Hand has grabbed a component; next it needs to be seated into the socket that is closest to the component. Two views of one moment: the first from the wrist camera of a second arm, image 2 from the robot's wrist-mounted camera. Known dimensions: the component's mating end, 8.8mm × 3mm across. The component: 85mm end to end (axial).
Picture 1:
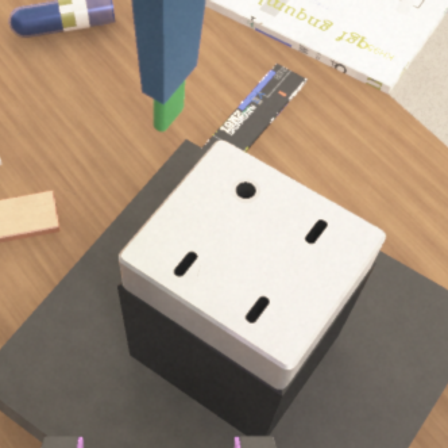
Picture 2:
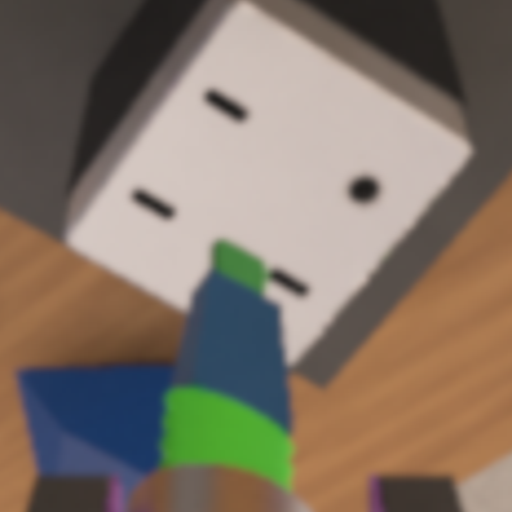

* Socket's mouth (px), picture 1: (185, 264)
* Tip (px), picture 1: (168, 117)
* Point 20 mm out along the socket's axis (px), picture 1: (186, 225)
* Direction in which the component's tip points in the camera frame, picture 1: [0.00, 0.38, 0.93]
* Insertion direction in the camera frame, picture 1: [0.03, 0.40, 0.92]
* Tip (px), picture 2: (238, 255)
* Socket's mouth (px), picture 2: (226, 105)
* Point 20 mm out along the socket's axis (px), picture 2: (224, 157)
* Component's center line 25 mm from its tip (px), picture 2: (233, 359)
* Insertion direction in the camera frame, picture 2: [0.00, -0.51, 0.86]
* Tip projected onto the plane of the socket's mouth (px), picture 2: (240, 85)
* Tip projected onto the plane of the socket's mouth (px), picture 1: (172, 255)

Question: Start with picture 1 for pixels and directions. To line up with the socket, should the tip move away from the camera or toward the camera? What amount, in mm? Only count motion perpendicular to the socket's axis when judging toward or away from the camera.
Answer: Toward, 2.7 mm

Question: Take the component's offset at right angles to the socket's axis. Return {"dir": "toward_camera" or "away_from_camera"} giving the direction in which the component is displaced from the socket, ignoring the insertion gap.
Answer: {"dir": "away_from_camera"}

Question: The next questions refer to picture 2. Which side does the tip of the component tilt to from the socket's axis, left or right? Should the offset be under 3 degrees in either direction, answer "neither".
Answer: neither

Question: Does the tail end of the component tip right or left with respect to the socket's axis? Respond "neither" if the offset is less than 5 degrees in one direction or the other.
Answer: neither
